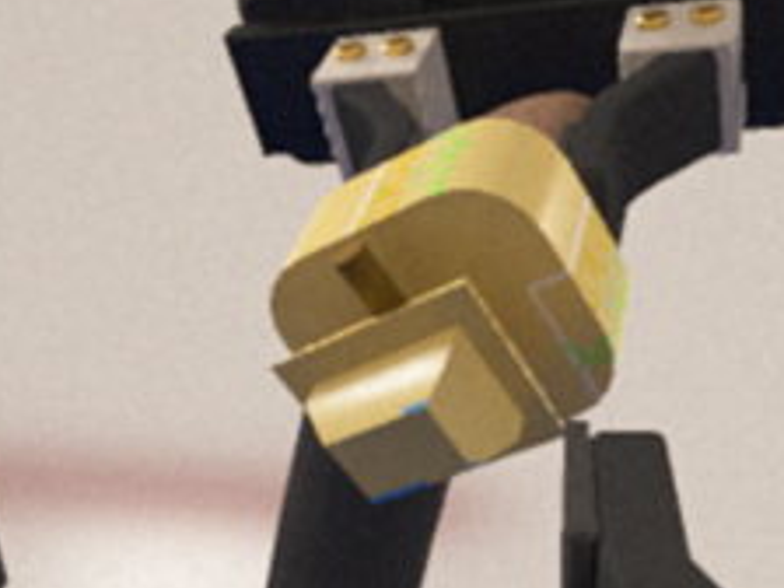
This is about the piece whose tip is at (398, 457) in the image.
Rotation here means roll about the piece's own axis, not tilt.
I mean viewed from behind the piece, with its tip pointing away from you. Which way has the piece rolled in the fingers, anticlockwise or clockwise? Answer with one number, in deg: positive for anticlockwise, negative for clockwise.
-21
